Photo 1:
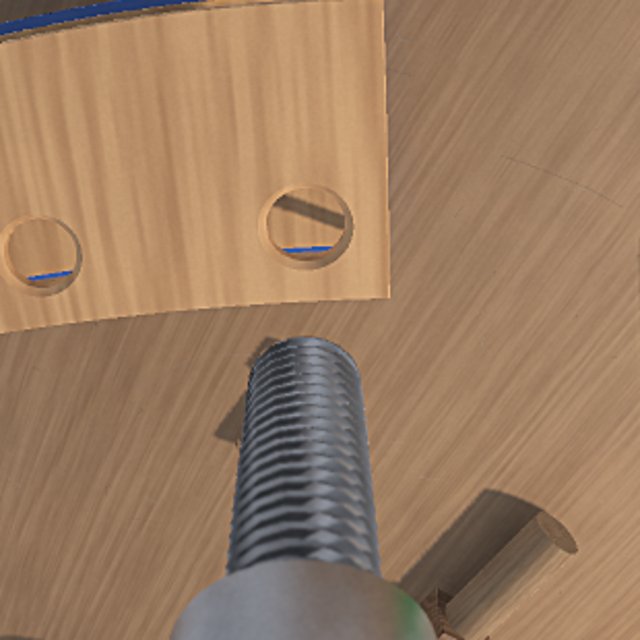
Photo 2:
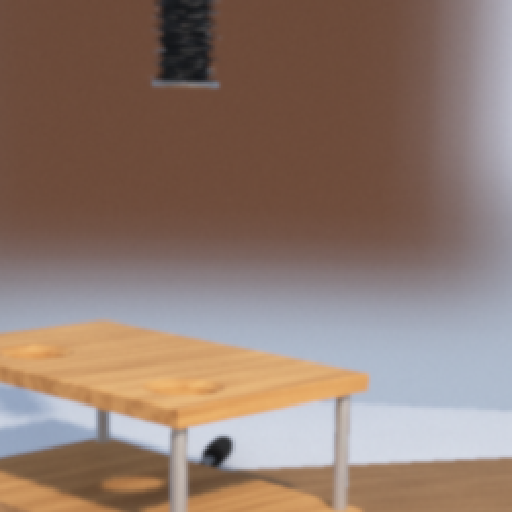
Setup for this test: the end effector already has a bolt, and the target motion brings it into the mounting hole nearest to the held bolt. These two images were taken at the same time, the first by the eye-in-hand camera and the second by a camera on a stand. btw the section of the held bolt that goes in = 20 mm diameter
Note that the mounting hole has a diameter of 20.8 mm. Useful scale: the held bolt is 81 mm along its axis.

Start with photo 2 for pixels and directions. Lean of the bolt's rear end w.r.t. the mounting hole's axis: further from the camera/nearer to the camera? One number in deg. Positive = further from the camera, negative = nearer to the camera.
0
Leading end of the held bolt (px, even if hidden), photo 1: (304, 383)
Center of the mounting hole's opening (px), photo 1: (305, 227)
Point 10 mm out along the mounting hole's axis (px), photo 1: (305, 239)
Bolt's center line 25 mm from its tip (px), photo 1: (304, 464)
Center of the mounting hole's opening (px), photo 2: (183, 386)
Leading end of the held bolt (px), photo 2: (185, 87)
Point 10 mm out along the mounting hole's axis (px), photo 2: (183, 354)
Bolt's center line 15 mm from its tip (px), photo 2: (185, 31)
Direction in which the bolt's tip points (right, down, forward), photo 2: [-0.03, 0.96, 0.27]
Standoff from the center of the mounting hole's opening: 86.8 mm
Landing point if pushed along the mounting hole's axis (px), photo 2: (183, 386)
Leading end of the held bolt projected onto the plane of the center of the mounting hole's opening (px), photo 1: (305, 227)

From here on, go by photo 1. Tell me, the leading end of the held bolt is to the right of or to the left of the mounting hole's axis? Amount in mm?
Left, 0.1 mm
